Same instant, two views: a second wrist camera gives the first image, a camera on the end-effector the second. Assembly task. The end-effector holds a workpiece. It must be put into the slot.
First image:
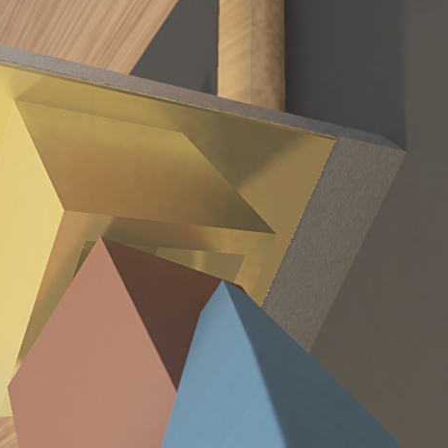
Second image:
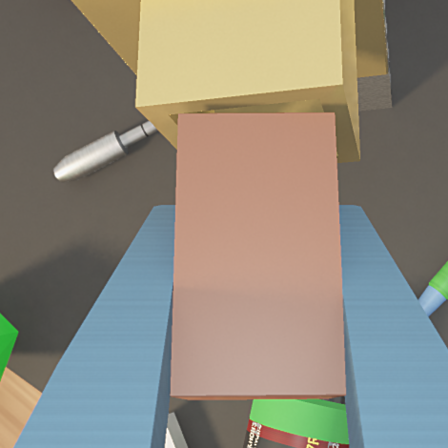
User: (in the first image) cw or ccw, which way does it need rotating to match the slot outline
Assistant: ccw

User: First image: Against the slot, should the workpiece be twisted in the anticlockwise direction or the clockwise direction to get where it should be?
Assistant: anticlockwise

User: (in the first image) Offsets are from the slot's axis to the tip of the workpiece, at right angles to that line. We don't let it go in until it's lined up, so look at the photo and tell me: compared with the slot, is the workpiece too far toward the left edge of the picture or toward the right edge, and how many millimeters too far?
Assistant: Toward the left edge, 3 mm

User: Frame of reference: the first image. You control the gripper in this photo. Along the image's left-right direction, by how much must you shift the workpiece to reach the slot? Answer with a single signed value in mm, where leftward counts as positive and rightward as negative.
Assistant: -3 mm

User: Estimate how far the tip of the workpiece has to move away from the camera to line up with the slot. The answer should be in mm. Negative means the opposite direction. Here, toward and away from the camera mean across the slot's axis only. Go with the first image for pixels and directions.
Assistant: 3

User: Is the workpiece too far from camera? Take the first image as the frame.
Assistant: No

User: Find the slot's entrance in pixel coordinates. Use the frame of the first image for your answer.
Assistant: (143, 322)

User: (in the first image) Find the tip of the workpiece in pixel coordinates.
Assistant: (130, 332)

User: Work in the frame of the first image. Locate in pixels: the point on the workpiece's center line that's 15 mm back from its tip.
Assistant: (153, 384)

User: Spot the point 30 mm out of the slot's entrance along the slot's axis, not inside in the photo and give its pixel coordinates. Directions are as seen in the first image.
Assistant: (198, 430)

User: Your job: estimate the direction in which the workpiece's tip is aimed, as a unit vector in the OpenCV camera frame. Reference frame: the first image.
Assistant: [-0.40, -0.42, 0.81]

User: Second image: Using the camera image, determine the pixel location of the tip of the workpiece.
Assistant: (256, 144)

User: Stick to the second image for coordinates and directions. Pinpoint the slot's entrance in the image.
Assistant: (259, 136)

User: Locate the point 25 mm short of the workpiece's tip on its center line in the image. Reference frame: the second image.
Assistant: (257, 238)

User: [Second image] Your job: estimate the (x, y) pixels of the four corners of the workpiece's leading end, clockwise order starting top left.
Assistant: (178, 112), (334, 111), (319, 169), (193, 170)

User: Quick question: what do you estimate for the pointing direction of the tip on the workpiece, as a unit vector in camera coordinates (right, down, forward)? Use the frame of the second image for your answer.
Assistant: [-0.01, -0.96, 0.26]

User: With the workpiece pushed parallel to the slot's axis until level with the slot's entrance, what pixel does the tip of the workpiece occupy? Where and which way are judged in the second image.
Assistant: (256, 130)

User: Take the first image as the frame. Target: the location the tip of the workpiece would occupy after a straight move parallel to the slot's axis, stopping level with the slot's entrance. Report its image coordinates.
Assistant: (124, 321)
